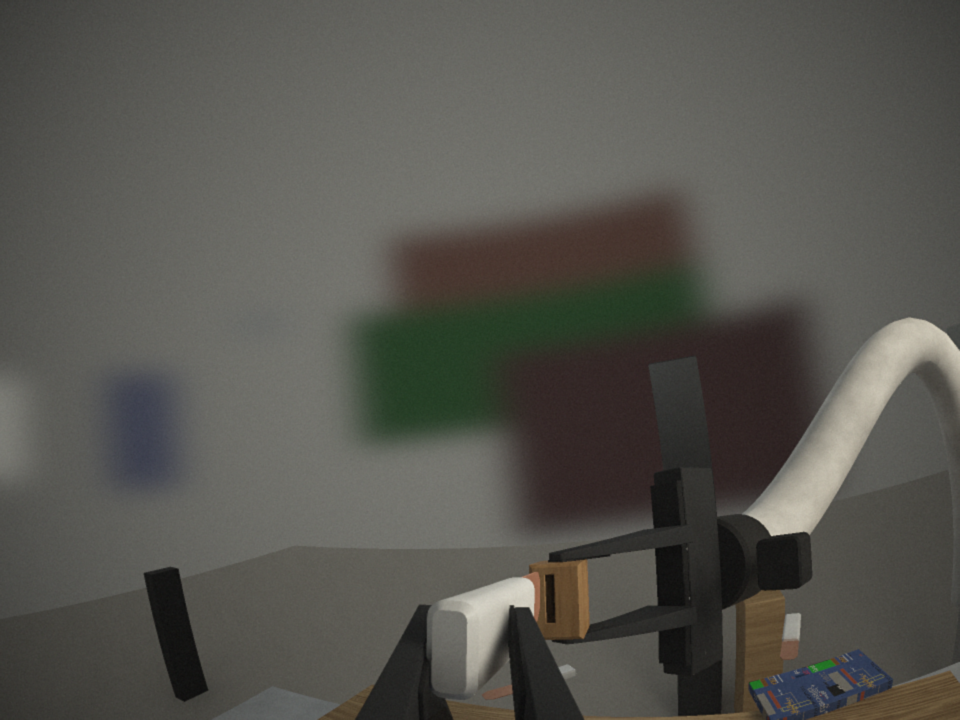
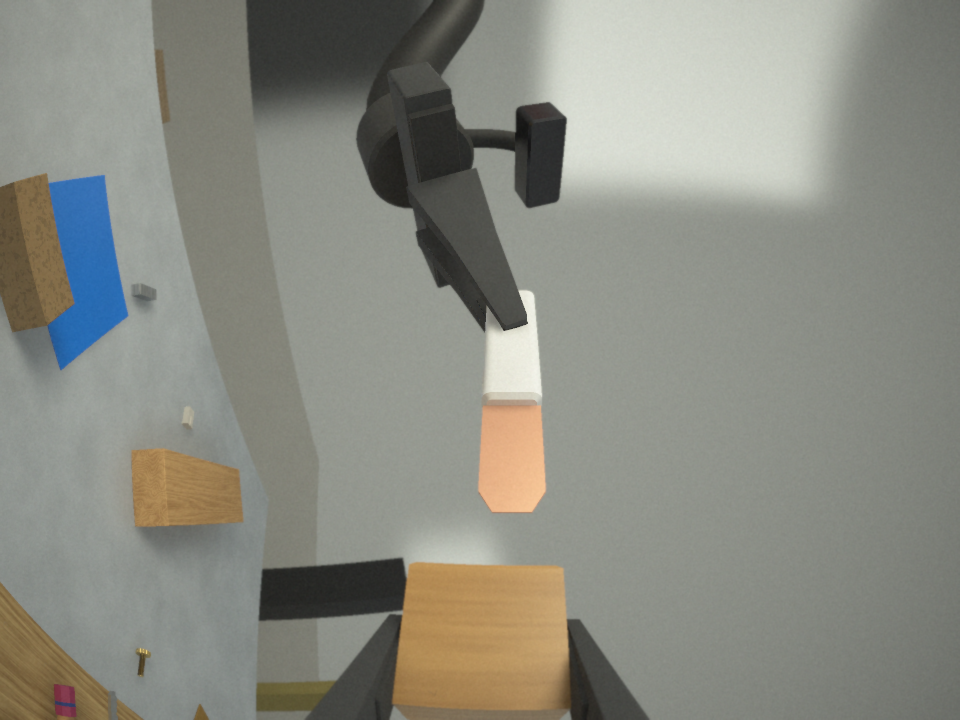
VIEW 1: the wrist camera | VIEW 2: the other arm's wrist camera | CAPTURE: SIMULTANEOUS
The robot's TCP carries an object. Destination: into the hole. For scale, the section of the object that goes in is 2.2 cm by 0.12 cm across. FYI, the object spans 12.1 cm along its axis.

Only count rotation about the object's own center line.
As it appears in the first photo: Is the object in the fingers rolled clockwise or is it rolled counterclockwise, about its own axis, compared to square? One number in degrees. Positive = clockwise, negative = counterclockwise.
0

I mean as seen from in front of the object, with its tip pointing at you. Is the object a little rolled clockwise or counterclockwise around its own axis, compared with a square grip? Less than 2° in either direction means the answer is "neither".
neither

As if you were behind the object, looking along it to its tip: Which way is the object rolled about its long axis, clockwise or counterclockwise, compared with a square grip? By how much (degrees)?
0°
